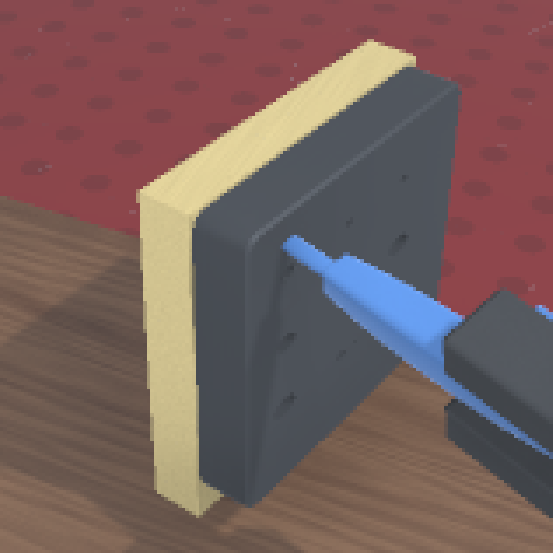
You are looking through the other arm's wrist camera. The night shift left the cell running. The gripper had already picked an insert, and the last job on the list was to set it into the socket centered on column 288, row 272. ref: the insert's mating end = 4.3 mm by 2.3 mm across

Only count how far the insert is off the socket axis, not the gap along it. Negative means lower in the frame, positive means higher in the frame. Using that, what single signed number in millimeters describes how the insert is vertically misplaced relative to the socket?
+5.8 mm

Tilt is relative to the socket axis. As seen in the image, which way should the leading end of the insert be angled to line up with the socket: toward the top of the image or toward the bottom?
bottom

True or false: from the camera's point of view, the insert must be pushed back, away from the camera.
True
